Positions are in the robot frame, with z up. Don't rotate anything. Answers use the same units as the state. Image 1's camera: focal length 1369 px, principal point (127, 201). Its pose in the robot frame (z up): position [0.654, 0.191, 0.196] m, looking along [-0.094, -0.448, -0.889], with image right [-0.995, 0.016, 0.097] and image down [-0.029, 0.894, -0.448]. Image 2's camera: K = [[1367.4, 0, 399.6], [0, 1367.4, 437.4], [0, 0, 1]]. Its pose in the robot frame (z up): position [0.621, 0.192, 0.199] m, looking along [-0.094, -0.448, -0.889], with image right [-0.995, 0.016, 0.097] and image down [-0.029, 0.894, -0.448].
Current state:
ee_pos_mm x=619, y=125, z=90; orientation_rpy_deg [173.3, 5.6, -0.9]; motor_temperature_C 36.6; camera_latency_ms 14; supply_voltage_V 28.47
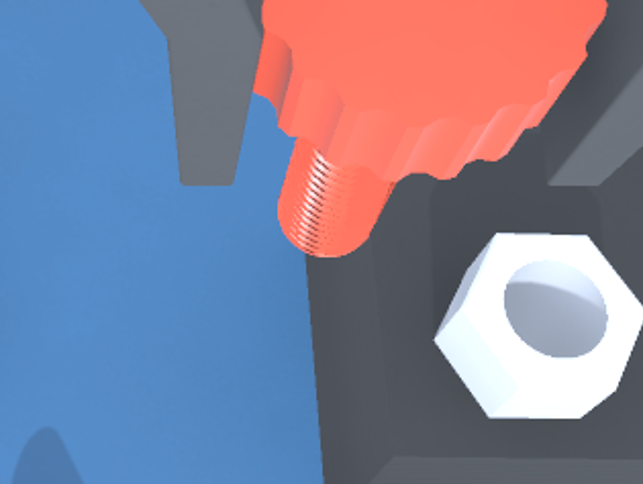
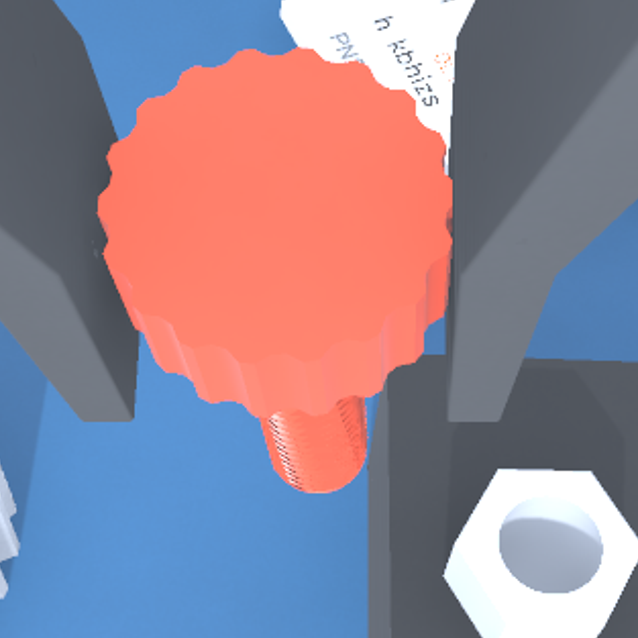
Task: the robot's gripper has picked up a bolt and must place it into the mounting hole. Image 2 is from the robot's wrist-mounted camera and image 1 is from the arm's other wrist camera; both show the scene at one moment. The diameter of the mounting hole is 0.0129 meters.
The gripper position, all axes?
x=619, y=125, z=90

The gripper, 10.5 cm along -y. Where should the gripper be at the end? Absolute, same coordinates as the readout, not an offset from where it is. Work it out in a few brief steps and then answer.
Now at x=619, y=125, z=90
Move by x=0, y=-105, z=0
x: 619 + 0 = 619
y: 125 - 105 = 20
z: 90 + 0 = 90
So: x=619, y=20, z=90
